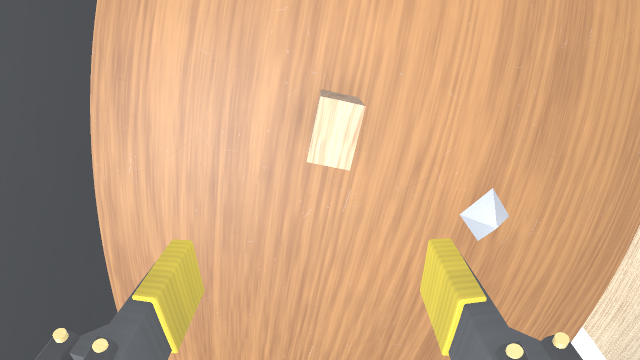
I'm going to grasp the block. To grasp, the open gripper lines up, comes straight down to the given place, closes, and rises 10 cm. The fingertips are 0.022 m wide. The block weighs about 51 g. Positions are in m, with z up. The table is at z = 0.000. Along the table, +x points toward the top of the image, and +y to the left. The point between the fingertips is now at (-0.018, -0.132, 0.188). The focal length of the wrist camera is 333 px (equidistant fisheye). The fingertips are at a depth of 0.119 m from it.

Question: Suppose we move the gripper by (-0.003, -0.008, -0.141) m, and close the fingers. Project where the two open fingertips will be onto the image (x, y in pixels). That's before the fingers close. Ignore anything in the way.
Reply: (271, 161) and (383, 160)

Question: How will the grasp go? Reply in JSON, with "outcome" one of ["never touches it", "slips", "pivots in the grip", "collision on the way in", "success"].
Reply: {"outcome": "success"}

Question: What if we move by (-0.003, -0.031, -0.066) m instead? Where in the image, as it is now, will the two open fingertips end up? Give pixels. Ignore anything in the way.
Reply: (292, 202) and (444, 200)

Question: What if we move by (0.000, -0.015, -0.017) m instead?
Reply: (244, 245) and (445, 241)

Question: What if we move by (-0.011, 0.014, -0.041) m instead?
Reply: (202, 235) and (371, 236)

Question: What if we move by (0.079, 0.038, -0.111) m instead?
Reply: (190, 56) and (322, 48)
